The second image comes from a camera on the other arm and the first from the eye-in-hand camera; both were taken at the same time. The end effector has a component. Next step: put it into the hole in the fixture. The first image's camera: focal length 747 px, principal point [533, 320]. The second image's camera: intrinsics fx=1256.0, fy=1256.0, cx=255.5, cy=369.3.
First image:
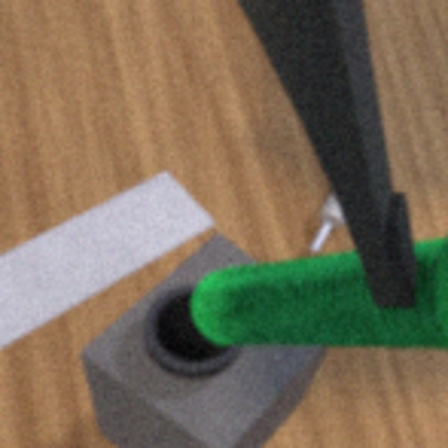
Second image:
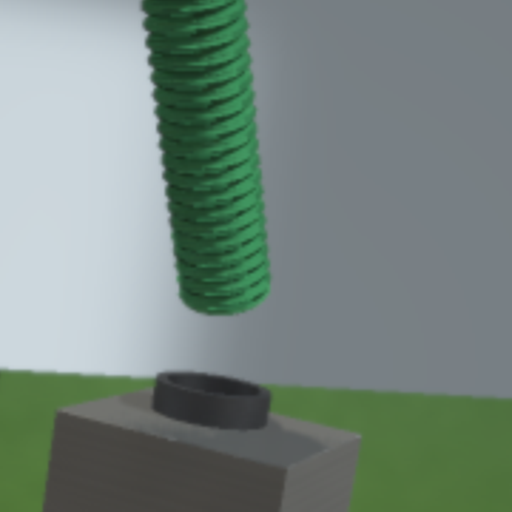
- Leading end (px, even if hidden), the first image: [229, 306]
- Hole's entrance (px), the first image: [196, 326]
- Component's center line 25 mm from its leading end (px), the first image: [276, 303]
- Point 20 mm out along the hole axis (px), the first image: [199, 296]
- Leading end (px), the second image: [225, 292]
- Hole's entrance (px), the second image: [214, 384]
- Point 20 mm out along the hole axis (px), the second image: [228, 294]
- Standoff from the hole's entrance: 21.1 mm
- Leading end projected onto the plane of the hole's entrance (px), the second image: [210, 390]
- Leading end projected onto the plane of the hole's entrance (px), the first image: [223, 336]

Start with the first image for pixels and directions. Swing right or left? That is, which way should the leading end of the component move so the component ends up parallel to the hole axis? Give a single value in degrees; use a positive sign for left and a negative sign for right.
-22.5

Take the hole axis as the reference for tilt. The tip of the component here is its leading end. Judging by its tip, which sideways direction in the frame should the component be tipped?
Right

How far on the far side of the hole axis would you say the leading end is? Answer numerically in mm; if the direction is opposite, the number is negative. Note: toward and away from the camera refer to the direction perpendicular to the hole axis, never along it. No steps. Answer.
-2.0

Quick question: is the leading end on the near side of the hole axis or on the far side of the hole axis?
Near side

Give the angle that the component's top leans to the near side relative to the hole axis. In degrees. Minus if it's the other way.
19.0

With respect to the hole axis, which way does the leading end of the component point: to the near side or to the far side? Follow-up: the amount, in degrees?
19.0° to the far side

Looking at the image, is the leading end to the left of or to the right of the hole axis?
Right

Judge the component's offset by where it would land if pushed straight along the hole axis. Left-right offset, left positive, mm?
-7.3 mm
